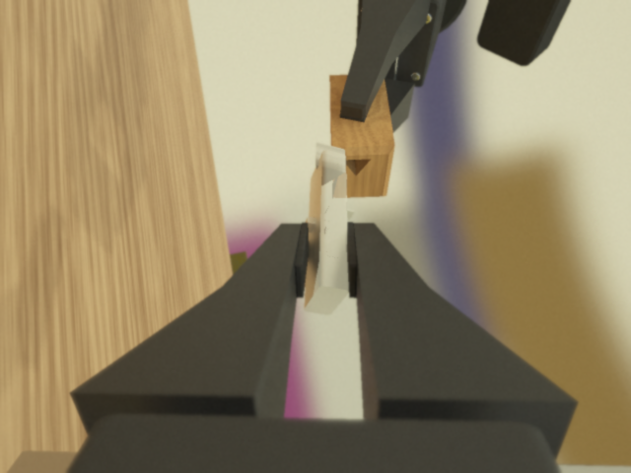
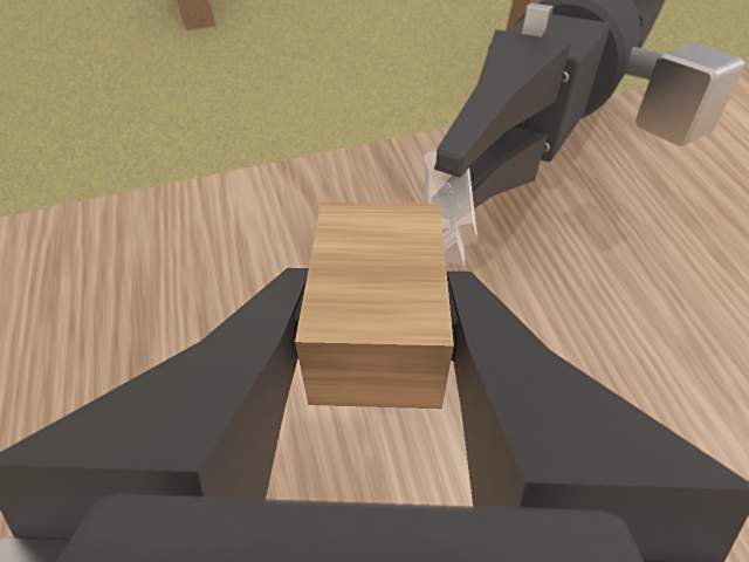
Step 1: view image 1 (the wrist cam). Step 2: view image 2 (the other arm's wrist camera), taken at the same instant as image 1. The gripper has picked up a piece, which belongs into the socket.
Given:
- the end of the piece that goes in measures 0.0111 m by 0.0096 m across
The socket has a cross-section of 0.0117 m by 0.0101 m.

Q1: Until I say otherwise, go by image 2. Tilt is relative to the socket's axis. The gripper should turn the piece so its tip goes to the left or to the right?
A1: So the tip goes to the right.
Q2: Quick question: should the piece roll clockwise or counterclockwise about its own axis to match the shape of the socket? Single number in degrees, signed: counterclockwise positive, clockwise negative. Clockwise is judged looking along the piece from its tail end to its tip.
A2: +20
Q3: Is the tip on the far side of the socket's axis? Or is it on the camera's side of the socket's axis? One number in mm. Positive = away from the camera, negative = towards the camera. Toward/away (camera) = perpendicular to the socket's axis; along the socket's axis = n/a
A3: +13.4
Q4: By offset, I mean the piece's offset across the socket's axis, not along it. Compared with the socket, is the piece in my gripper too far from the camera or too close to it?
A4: It's too far from the camera.
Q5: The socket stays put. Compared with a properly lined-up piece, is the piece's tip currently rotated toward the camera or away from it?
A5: The tip is rotated 2° toward the camera.
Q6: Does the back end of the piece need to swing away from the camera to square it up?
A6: No
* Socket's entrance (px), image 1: (356, 165)
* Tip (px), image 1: (327, 151)
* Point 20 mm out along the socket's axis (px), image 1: (359, 203)
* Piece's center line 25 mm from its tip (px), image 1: (327, 202)
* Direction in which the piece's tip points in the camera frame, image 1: [0.03, -0.81, 0.58]
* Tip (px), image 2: (451, 255)
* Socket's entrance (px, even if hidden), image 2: (406, 240)
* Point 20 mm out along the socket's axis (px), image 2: (406, 199)
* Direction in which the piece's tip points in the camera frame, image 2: [-0.08, 0.69, -0.72]
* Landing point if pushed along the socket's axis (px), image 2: (452, 269)
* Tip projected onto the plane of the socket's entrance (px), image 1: (327, 139)
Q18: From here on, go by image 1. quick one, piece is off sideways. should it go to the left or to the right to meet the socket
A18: to the right
